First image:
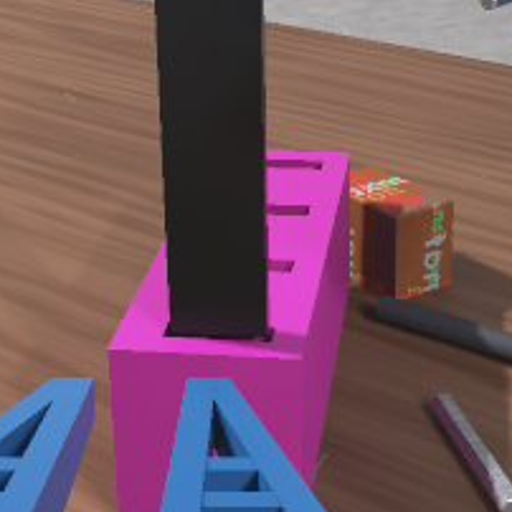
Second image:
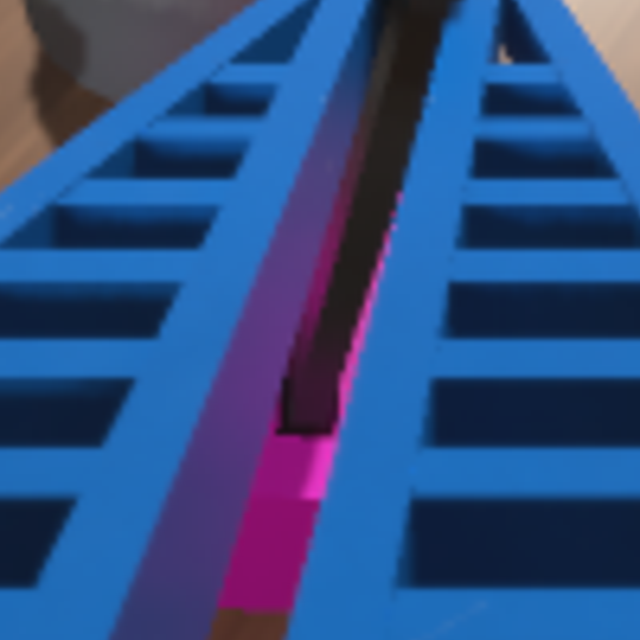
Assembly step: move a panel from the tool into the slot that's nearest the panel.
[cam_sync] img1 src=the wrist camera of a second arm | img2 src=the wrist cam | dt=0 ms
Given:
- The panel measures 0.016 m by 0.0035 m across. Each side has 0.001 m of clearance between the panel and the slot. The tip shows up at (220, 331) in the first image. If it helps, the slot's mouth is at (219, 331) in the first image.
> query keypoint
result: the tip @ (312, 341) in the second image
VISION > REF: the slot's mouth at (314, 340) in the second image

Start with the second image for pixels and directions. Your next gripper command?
It's lined up and straight, so push it straight in.
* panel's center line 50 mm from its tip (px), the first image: (210, 34)
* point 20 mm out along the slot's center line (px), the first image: (215, 219)
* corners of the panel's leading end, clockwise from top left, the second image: (301, 258), (337, 261), (325, 428), (287, 425)
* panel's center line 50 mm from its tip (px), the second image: (389, 75)
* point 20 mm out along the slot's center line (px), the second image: (339, 247)
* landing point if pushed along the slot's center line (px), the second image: (312, 341)
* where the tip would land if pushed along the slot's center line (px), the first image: (220, 331)
